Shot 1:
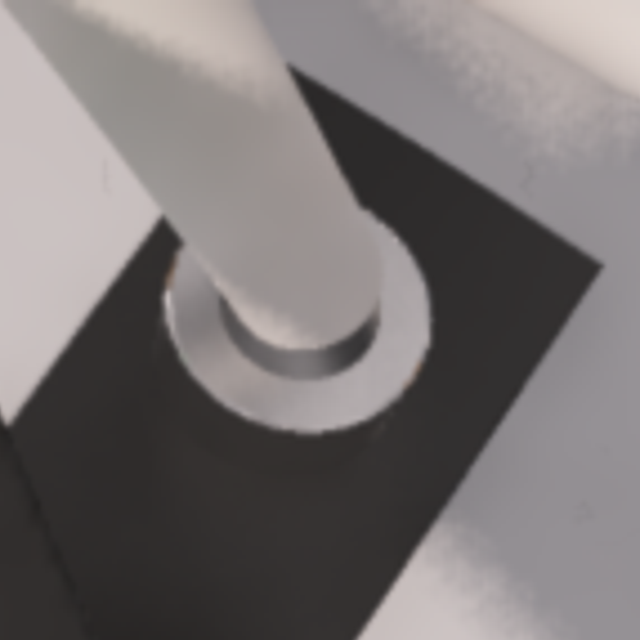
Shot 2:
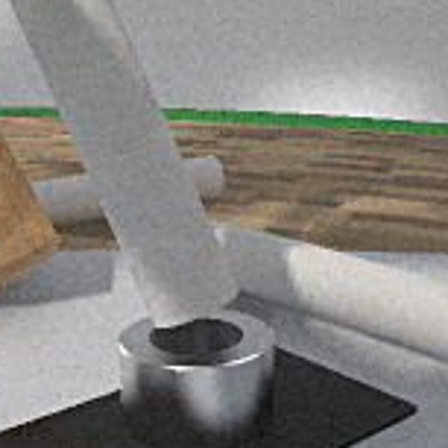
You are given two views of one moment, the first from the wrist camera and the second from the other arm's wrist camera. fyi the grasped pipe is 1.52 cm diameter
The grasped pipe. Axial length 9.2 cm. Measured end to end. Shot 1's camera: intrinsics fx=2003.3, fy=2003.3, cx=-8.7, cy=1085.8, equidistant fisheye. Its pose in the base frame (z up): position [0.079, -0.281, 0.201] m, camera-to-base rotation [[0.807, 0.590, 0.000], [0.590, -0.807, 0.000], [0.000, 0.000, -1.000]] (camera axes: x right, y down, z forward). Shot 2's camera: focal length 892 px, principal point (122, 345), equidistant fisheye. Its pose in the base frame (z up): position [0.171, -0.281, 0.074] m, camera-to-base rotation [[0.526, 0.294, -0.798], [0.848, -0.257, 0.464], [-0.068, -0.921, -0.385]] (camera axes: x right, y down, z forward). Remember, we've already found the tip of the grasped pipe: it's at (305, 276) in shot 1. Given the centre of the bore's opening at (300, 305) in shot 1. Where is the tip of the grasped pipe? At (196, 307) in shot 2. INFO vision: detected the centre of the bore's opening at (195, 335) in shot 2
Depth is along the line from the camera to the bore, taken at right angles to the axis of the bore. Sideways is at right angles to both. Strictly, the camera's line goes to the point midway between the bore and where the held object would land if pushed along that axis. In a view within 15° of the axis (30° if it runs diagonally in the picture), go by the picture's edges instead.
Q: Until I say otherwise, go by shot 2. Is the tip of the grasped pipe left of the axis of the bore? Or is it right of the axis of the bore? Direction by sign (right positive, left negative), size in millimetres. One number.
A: 0.3
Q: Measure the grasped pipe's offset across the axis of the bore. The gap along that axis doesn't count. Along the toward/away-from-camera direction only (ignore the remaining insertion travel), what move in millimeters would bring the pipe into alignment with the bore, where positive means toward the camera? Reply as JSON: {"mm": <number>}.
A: {"mm": 1.1}
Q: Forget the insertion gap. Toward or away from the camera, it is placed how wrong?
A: Too far away from the camera
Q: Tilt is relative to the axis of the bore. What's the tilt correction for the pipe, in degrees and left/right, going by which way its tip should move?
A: 20° left
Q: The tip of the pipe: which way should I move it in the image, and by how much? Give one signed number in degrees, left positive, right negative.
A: 20°
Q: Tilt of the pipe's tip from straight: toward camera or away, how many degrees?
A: Toward, 7°
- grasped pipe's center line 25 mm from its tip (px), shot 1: (238, 167)
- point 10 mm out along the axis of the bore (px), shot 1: (315, 265)
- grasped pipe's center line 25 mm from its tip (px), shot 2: (136, 169)
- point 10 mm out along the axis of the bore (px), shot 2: (193, 278)
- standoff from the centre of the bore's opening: 4.5 mm
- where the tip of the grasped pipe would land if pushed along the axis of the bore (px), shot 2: (197, 332)
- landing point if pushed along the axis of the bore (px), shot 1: (299, 294)
